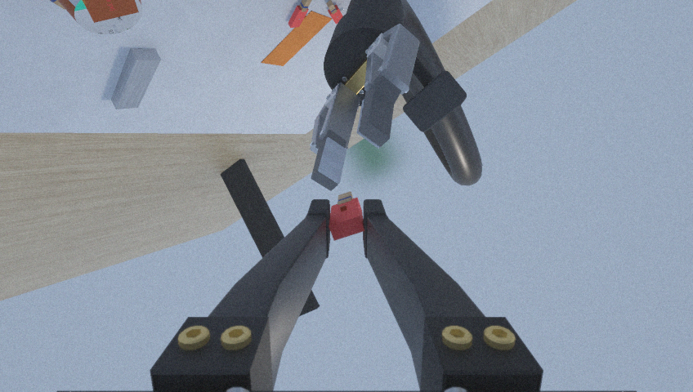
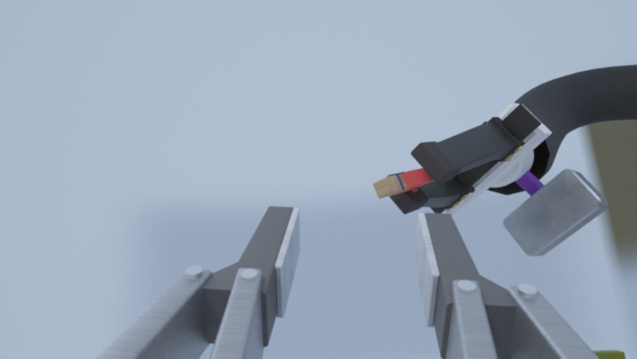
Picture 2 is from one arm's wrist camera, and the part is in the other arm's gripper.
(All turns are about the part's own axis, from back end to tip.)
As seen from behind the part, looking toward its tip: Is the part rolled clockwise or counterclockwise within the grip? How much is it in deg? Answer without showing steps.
counterclockwise, 19°
